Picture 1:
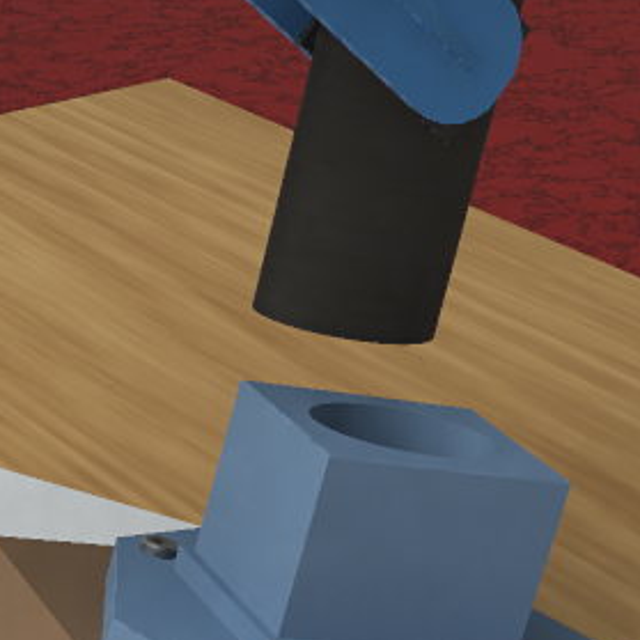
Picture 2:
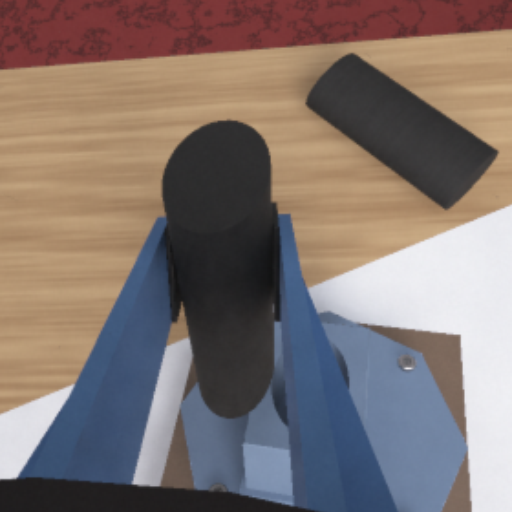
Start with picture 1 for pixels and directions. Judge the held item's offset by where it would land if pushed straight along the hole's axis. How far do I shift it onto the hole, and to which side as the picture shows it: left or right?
14.7 mm to the right
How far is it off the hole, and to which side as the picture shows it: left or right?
14.7 mm to the left
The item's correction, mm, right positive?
14.7 mm
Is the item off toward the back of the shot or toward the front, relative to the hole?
Toward the back
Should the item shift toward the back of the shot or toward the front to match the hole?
Toward the front
